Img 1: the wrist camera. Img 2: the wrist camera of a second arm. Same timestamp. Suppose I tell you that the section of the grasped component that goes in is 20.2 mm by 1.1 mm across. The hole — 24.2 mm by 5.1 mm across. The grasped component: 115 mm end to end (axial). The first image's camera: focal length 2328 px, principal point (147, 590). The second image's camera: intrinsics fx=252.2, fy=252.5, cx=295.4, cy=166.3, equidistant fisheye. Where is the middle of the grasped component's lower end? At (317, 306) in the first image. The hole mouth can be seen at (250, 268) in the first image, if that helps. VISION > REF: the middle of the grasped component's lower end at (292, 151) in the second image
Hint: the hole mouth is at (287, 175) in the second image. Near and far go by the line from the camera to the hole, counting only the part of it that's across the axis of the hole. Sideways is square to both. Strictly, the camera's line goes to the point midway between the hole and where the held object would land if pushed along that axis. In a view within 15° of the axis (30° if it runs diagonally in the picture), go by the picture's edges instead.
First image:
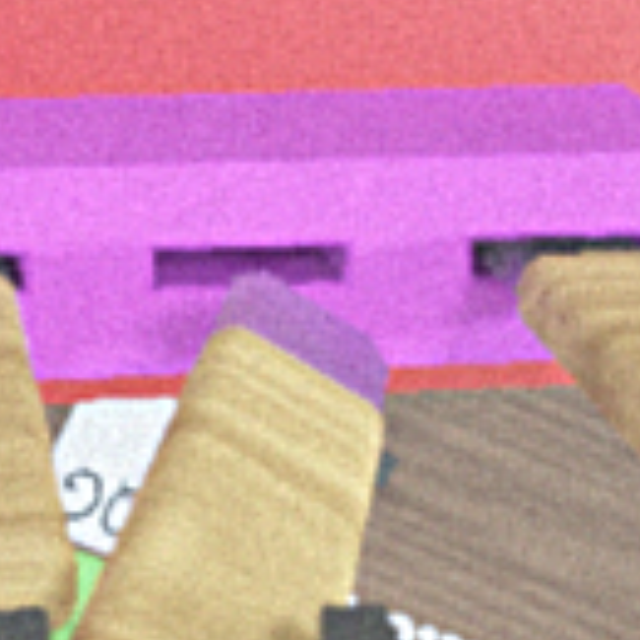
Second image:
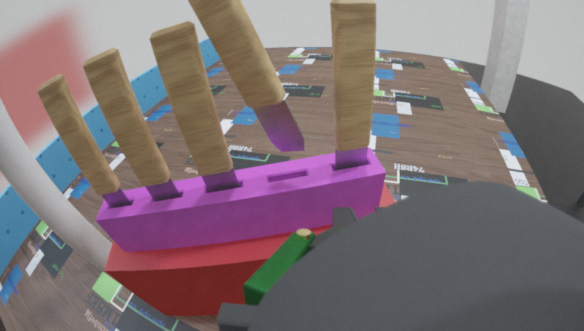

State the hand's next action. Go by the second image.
Tilt the grasped component's back end 15.9° right, pivoting on its leading end. Twist it 29.5° counterclockwise, as seen from its back end. Move the grasped component 5 mm left. Then slide it straight in.
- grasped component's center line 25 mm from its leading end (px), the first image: (295, 374)
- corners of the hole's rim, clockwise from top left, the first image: (152, 251), (348, 245), (346, 285), (152, 291)
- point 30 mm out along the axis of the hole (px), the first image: (293, 342)
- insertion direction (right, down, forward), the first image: [-0.12, -0.40, 0.91]
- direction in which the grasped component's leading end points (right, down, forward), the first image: [0.16, -0.40, 0.90]
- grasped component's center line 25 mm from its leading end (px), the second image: (274, 115)
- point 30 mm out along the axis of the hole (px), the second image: (280, 133)
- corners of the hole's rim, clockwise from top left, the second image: (267, 175), (306, 169), (307, 174), (267, 181)
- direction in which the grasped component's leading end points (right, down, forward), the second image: [0.36, 0.67, 0.64]
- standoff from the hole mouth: 17 mm
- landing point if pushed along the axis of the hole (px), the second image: (295, 173)
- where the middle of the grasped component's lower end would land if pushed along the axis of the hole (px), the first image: (291, 265)
